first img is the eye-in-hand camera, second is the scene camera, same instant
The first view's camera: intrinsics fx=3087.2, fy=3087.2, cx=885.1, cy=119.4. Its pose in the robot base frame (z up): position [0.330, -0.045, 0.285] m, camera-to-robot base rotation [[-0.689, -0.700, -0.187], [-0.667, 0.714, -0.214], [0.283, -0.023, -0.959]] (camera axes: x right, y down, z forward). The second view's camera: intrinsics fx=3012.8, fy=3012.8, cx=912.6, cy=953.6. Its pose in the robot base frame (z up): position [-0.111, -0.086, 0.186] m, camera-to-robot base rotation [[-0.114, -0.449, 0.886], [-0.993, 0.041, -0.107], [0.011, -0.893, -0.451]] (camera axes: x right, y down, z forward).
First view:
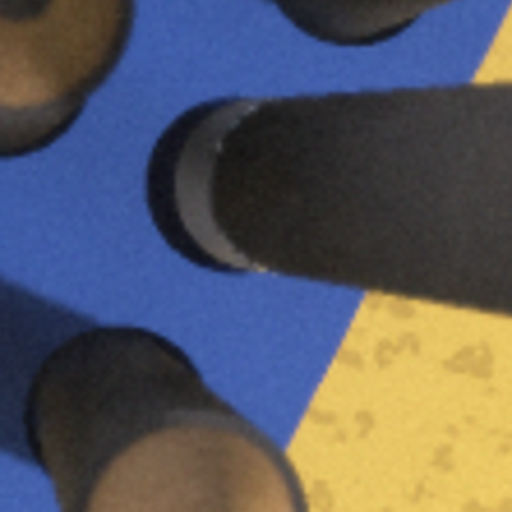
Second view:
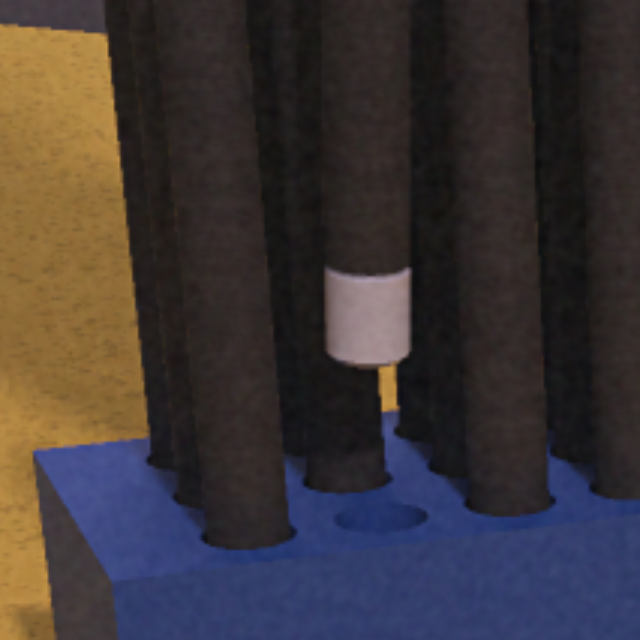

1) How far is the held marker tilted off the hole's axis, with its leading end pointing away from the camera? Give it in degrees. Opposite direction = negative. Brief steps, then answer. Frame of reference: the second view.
If it were straight, the held marker would be seen about 75° from end-on
It's seen about 69° from end-on
Its rear end leans 75 - 69 = 6° towards the camera, so its leading end points away from the camera
Answer: 6

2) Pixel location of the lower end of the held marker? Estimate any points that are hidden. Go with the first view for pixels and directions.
(258, 183)

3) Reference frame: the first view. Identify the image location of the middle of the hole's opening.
(236, 184)

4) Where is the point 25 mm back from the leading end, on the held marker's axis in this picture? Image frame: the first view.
(340, 188)

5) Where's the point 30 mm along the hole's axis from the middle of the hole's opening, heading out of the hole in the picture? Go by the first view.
(272, 183)

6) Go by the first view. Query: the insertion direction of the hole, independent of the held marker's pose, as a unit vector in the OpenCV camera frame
[-0.28, 0.02, 0.96]

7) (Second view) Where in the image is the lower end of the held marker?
(367, 355)

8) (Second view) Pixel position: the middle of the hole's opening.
(381, 517)

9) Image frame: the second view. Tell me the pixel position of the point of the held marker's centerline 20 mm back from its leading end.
(366, 218)

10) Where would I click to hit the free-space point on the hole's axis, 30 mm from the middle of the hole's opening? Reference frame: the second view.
(366, 315)

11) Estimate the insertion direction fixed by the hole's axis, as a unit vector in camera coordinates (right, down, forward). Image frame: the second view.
[-0.01, 0.89, 0.45]

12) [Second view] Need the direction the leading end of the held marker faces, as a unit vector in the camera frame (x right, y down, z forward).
[-0.09, 0.85, 0.52]

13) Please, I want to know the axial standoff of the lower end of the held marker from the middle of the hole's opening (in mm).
24.1 mm

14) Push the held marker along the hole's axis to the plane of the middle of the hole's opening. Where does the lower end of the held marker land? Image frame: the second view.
(379, 517)

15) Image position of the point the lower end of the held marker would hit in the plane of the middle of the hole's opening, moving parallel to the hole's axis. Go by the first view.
(230, 185)

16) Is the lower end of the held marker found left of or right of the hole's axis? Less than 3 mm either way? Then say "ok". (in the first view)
ok

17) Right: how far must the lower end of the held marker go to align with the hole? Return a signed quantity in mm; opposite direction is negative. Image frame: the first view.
0.4
